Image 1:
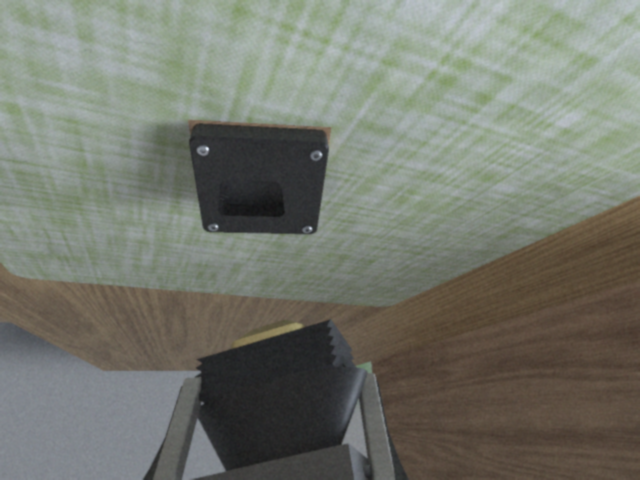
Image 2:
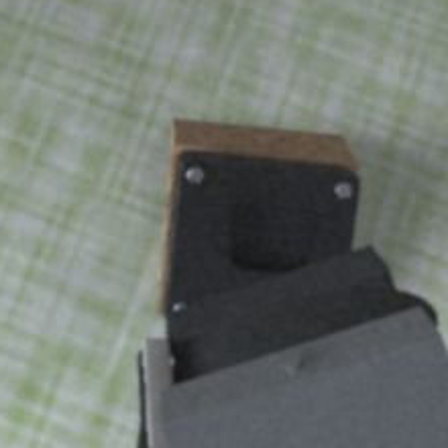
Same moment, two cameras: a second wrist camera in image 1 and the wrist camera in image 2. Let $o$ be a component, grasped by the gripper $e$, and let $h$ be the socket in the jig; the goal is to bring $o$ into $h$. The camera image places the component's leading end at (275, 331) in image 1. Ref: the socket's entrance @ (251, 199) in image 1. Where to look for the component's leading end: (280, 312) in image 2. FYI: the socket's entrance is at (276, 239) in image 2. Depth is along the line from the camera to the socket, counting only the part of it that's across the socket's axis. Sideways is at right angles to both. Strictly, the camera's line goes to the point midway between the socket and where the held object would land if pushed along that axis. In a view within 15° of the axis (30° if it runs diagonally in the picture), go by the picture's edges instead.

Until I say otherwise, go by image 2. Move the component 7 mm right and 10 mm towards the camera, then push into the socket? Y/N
No. That move goes the wrong way. Swing the component's back end 2° right, pivoting on its tip. Turn it 26° clockwise, as seen from its back end. Shift the component 7 mm right and 10 mm away from the camera. Then slide it straight in.
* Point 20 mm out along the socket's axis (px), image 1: (249, 230)
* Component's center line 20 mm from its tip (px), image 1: (278, 388)
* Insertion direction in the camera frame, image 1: [-0.06, -0.73, 0.68]
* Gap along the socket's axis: 66 mm
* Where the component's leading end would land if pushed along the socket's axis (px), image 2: (241, 222)
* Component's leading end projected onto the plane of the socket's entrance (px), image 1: (276, 206)
